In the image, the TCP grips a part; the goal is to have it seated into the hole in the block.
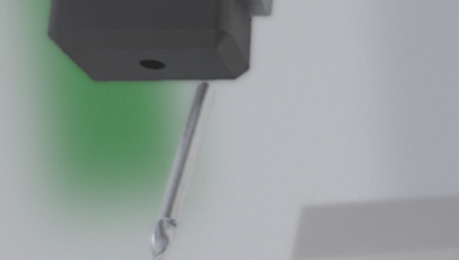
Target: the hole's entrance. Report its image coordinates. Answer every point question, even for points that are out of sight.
(152, 64)
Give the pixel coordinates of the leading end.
(207, 87)
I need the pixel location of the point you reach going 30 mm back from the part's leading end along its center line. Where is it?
(161, 245)
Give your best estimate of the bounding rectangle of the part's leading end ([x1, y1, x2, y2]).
[196, 80, 217, 93]
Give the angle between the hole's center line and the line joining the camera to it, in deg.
67°
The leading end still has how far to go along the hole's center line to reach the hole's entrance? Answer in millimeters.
2.9 mm
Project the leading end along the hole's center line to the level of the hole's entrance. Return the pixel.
(208, 71)
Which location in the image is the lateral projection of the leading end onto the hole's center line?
(151, 80)
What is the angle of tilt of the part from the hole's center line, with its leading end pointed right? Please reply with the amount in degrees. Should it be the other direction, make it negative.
10
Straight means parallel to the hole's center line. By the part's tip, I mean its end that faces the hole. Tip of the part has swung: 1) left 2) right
2
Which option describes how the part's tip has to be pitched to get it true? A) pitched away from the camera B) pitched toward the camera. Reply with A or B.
B
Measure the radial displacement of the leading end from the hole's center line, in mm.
8.8 mm
